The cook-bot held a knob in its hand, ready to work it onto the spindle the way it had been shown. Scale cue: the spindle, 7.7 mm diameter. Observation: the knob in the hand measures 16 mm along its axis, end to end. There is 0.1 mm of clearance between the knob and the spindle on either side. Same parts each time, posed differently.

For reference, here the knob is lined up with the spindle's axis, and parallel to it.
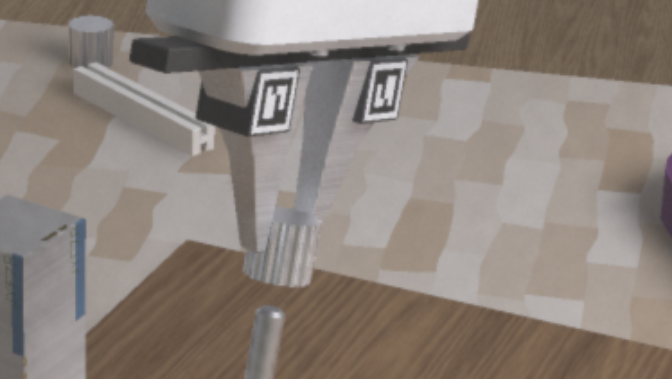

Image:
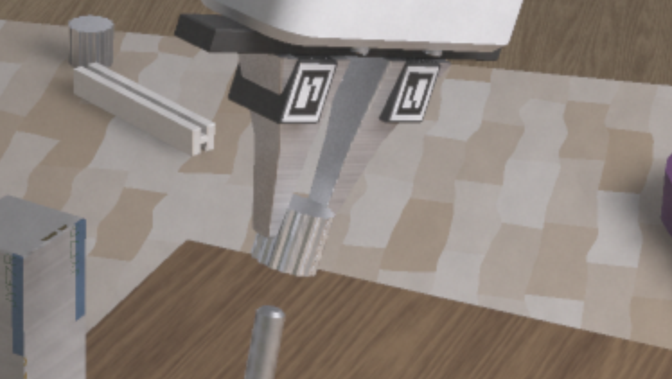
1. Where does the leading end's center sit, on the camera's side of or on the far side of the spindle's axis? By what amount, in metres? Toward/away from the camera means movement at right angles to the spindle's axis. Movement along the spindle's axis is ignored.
far side, 0.0008 m

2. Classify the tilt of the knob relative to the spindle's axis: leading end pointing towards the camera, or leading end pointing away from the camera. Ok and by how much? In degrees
away, 1°
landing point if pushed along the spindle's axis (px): (275, 308)

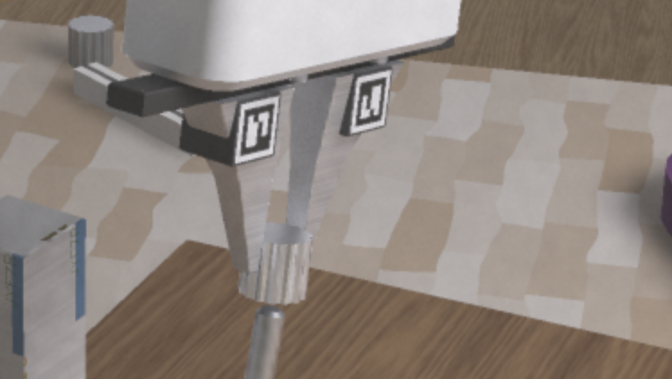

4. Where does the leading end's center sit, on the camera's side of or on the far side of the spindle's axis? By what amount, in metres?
far side, 0.0021 m

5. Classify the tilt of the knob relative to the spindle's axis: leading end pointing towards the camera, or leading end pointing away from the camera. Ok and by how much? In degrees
away, 4°
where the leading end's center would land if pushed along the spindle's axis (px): (269, 306)

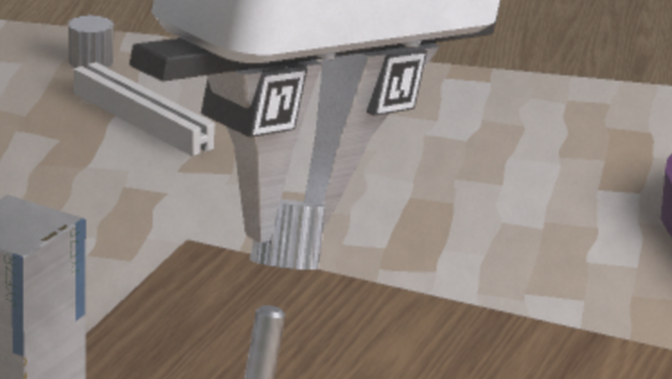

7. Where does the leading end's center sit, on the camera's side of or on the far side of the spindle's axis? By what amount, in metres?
far side, 0.0010 m

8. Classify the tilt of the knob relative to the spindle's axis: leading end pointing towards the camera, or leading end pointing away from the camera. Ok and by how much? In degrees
towards, 10°
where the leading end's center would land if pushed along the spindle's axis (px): (276, 308)

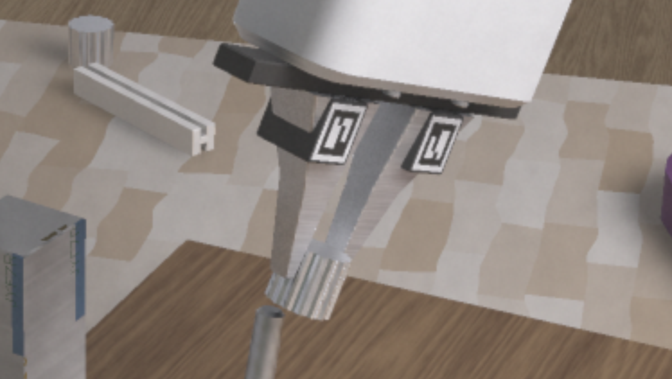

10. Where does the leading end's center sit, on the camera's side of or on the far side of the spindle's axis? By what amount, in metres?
camera's side, 0.0023 m

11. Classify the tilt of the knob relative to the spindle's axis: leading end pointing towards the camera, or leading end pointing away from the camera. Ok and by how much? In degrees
towards, 2°
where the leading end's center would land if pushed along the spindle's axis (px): (295, 315)

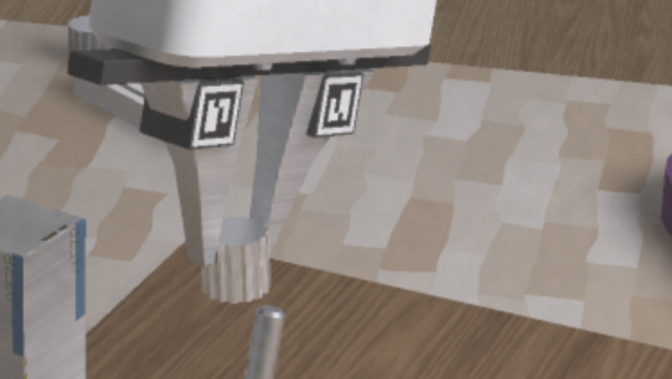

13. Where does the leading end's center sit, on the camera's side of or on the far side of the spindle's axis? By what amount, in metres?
far side, 0.0030 m

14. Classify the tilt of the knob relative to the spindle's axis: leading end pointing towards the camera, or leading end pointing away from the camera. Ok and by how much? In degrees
away, 12°
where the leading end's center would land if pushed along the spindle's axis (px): (234, 299)

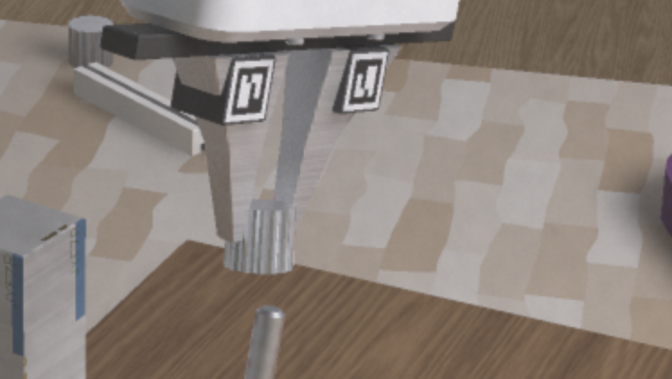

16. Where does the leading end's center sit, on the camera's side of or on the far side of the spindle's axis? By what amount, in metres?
camera's side, 0.0048 m

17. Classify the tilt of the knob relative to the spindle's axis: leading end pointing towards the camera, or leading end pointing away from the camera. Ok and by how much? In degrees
towards, 4°
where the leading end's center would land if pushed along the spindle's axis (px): (250, 310)

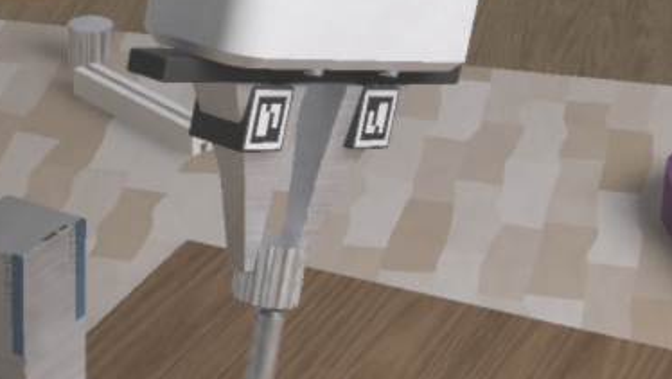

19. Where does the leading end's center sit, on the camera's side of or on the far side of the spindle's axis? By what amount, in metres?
far side, 0.0013 m

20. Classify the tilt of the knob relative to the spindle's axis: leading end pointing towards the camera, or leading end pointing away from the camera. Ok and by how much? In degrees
0°
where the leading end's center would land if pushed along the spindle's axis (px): (263, 306)
